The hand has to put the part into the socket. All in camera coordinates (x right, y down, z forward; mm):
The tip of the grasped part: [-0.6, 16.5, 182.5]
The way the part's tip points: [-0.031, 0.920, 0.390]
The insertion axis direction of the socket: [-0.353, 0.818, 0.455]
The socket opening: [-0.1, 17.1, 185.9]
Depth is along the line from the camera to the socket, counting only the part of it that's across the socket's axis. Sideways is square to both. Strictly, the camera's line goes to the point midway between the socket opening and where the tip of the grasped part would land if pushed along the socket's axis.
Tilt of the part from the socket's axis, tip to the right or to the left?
Right

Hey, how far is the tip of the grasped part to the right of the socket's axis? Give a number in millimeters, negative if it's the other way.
-1

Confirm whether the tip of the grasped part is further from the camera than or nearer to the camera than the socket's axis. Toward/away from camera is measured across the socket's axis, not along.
Nearer

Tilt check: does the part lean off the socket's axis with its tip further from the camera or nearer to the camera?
Nearer
